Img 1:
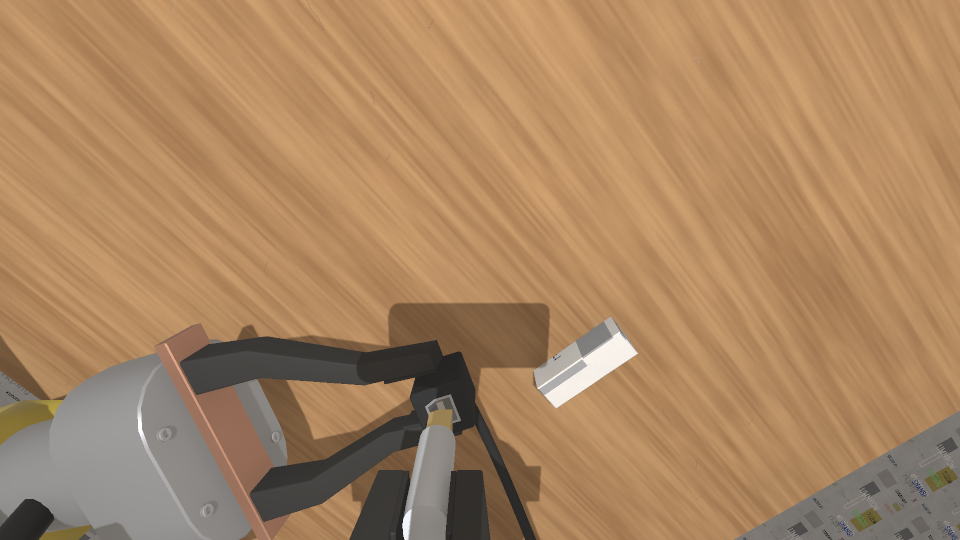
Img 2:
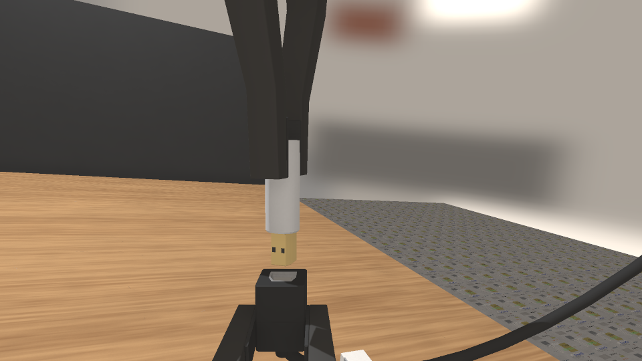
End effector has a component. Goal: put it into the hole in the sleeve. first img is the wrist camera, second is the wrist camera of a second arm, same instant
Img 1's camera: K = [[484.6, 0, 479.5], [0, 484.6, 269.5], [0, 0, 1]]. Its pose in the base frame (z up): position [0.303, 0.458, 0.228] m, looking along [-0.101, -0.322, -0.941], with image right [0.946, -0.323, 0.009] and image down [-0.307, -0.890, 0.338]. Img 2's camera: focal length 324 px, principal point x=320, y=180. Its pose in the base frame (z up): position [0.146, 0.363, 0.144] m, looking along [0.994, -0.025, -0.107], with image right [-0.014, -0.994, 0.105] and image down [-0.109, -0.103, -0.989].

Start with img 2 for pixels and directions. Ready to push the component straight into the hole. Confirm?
Not yet. Turn the component 19° anticlockwise, as seen from its tail end. Then slide it straight in.
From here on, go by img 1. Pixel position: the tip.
x=441, y=420
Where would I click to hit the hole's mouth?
x=442, y=411
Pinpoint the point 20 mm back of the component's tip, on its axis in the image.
x=435, y=460
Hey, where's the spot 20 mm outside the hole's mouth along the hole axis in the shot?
x=436, y=448
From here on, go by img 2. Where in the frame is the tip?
x=282, y=262
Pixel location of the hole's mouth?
x=282, y=276
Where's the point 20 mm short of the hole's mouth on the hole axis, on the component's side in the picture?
x=282, y=223
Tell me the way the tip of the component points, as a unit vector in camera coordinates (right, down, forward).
[-0.01, 1.00, 0.09]
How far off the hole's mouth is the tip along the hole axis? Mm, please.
5.3 mm
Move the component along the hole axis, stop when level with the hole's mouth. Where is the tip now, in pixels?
x=282, y=276
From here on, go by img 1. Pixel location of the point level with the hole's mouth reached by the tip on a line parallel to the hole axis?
x=442, y=411
